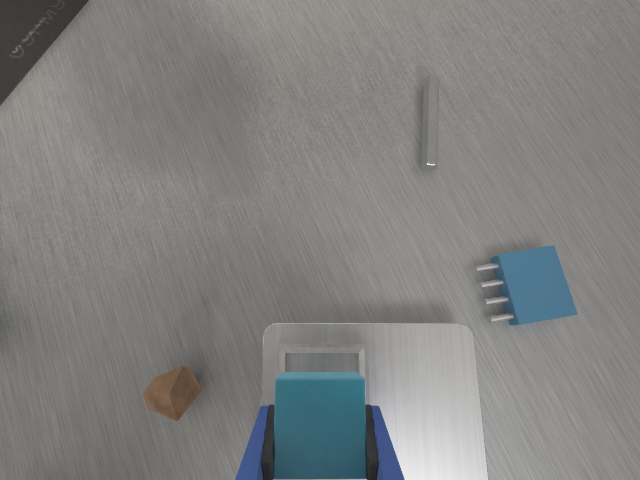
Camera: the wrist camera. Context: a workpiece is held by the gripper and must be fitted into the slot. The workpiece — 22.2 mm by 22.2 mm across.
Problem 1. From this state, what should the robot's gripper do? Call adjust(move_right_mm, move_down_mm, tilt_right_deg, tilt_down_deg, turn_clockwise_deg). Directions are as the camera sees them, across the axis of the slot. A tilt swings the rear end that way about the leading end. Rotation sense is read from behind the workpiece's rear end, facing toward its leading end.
adjust(0.9, -1.0, 0, 0, 0)
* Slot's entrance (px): (322, 392)
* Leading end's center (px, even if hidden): (319, 411)
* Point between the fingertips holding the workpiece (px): (320, 413)
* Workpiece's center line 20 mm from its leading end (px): (320, 426)
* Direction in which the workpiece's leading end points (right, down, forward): [0.00, 0.26, 0.97]
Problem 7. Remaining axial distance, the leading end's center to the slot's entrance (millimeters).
Can't tell exactly when looking along the axis: roughly 22 to 38 mm. A side view would settle it.
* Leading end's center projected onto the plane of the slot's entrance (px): (319, 395)
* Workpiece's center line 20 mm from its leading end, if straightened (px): (319, 426)
